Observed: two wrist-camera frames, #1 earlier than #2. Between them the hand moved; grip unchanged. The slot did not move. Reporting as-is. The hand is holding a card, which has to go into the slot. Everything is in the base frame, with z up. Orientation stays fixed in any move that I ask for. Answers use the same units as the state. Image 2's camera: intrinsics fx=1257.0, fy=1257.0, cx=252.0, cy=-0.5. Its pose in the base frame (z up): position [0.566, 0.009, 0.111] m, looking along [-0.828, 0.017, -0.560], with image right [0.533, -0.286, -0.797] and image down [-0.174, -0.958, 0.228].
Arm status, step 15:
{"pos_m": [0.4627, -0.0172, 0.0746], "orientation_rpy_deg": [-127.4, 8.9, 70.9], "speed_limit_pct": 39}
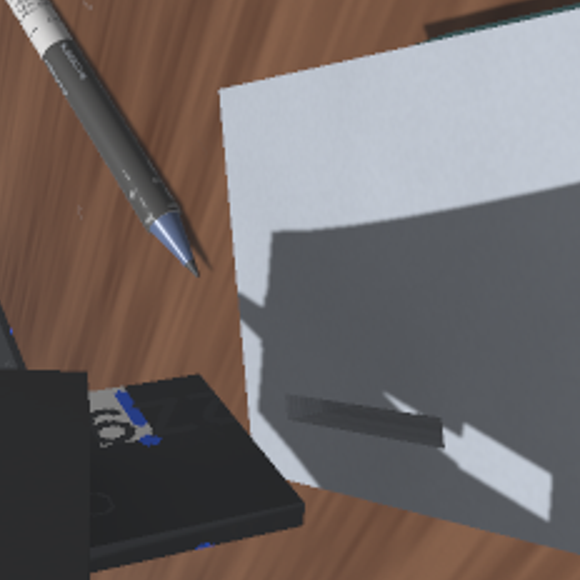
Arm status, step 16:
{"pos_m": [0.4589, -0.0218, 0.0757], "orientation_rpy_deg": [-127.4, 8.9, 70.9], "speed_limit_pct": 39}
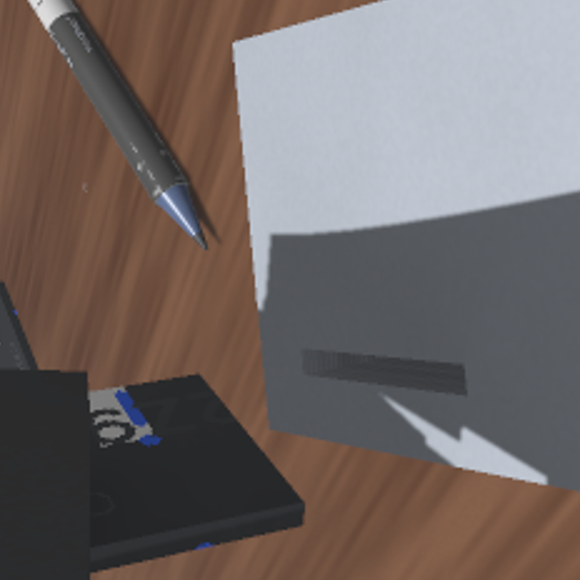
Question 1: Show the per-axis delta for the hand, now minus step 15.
[-0.0038, -0.0046, 0.0011]
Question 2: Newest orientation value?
[-127.4, 8.9, 70.9]
